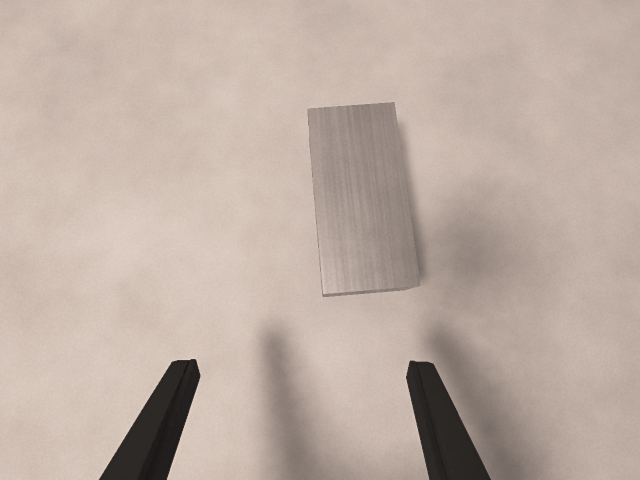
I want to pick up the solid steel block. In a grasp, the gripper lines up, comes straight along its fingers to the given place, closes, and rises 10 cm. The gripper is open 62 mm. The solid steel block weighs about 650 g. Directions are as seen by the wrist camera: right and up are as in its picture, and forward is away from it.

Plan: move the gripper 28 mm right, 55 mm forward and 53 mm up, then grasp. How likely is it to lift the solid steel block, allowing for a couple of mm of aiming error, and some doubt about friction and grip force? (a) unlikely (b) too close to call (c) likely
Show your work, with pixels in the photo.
Open fingertips: [301, 207] and [438, 208]
Their height above the table: 13 mm
Way in: clear.
The fingers overlap it by 23 mm from their tips.
Width at the pads: 39 mm
Once gripped, the pads press on it about 5° from head-on.
Weight: about 650 g
Center of mass: [357, 202]
The pads can hold that.
Answer: c

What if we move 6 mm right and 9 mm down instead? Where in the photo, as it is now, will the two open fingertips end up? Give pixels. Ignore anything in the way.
[220, 398] and [428, 399]

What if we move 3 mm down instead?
[198, 378] and [407, 379]

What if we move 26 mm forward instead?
[222, 342] and [390, 343]
